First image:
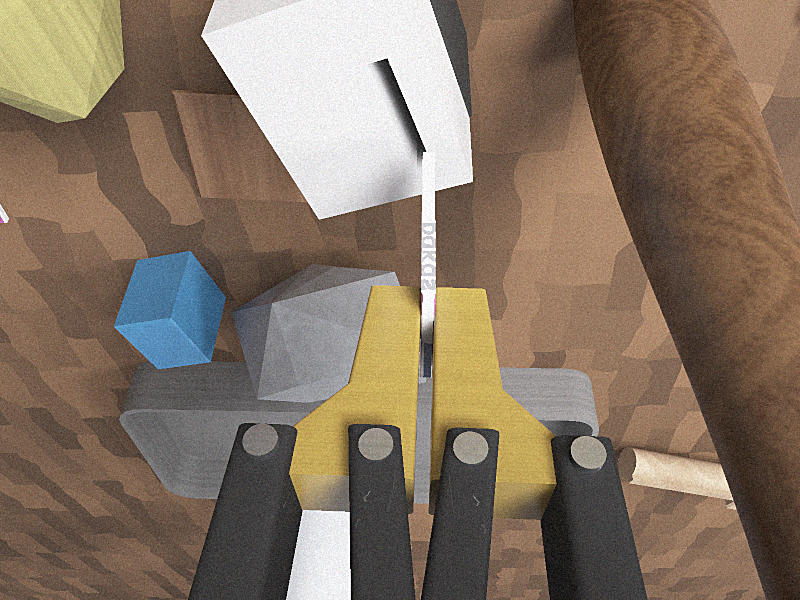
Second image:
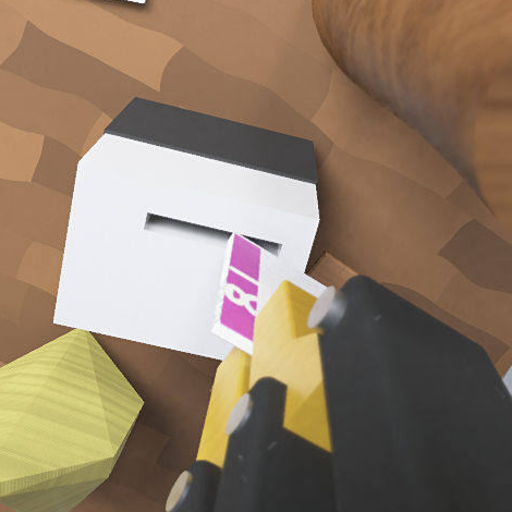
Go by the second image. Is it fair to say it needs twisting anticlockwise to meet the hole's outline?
Yes

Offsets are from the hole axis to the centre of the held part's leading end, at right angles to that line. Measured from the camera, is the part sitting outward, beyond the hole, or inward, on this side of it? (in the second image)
Outward

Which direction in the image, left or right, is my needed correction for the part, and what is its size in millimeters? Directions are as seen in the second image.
Left, 14.2 mm
